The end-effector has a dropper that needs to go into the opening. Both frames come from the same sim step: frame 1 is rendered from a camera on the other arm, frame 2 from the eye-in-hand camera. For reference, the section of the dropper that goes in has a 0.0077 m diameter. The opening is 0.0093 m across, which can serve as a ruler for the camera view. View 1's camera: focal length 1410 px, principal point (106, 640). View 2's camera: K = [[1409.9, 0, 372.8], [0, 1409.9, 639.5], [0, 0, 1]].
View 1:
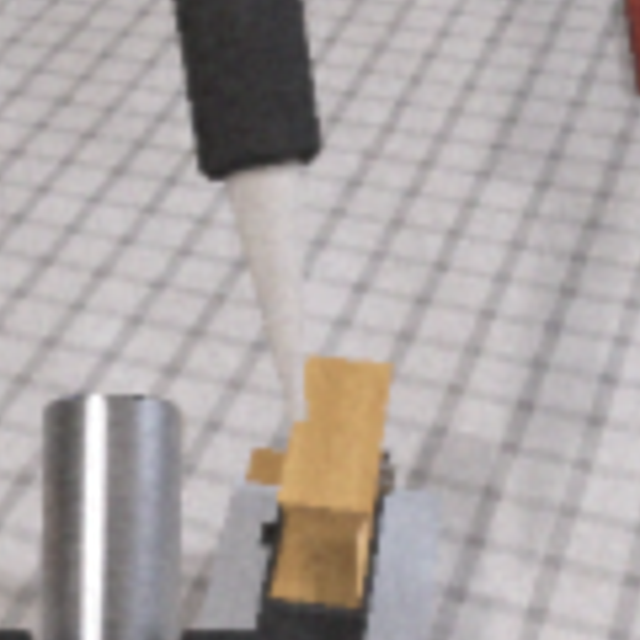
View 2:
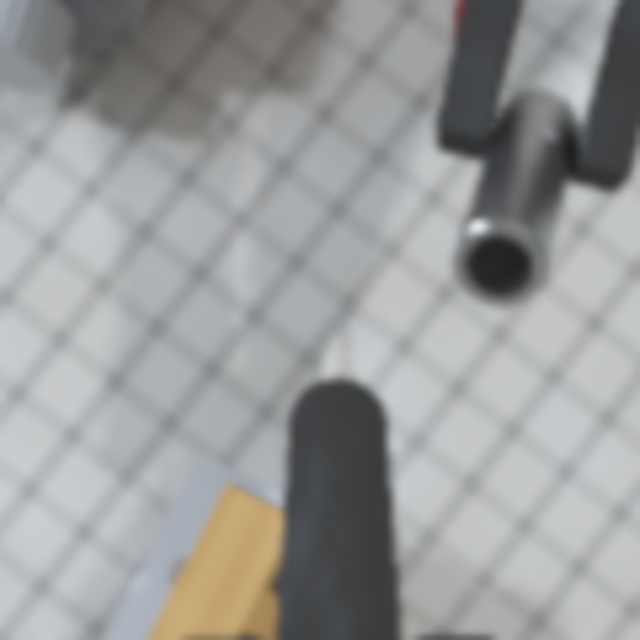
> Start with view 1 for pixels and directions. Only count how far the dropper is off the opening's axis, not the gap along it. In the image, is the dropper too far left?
No
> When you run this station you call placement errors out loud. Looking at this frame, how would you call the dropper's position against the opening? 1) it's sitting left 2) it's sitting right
2
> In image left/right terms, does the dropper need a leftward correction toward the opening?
Yes
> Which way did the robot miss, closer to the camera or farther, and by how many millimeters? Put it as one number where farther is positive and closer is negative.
+17.6 mm
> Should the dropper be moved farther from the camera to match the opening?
No
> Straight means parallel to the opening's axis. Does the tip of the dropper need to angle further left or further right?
Further left
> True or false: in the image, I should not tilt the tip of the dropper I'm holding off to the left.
False
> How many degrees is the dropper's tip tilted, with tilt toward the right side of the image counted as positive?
10°
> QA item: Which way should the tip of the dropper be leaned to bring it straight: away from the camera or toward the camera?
The tip should be leaned 14° toward the camera.
